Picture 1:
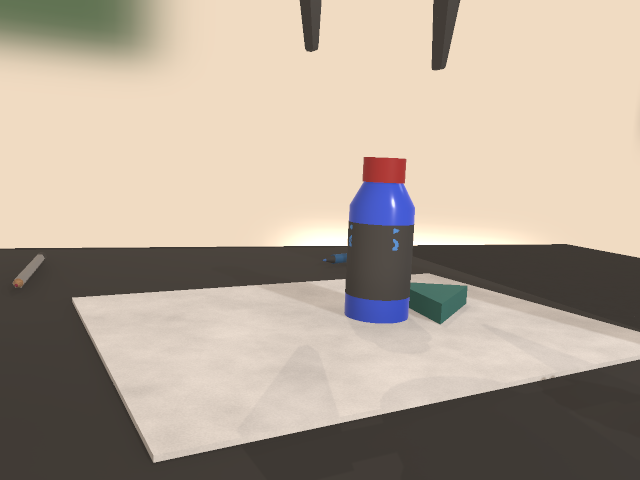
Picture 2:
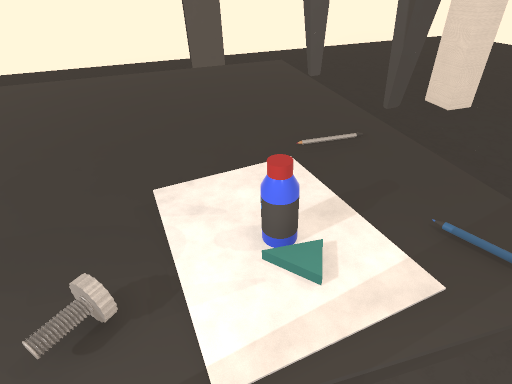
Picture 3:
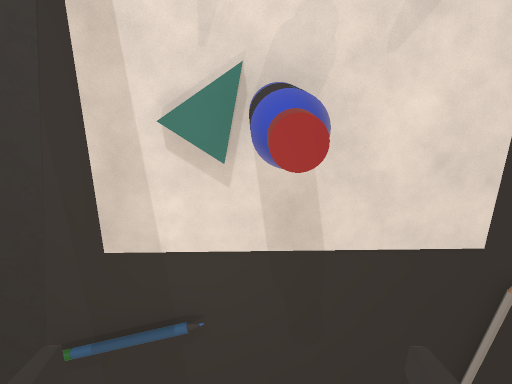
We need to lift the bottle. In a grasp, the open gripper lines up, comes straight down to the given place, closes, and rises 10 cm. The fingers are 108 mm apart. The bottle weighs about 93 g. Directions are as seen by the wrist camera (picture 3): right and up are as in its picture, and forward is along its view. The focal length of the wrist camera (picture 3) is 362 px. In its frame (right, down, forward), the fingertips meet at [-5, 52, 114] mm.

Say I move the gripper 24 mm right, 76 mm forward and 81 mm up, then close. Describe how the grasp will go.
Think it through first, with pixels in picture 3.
Open fingertips: [187, 134] and [392, 139]
Their height above the table: 80 mm
Way in: clear.
The fingers overlap it by 25 mm from their tips.
Width at the pads: 35 mm
Once gripped, the pads press on it about 30° from head-on.
Weight: about 93 g
Center of mass: [285, 122], 2 mm horizontally from the middle of where it's gripped
The pads can hold that.
Answer: It's held firmly, and lifts cleanly.

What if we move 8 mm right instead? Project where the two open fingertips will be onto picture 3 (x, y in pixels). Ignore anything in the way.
[88, 358] and [430, 357]

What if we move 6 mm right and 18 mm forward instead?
[107, 334] and [402, 335]
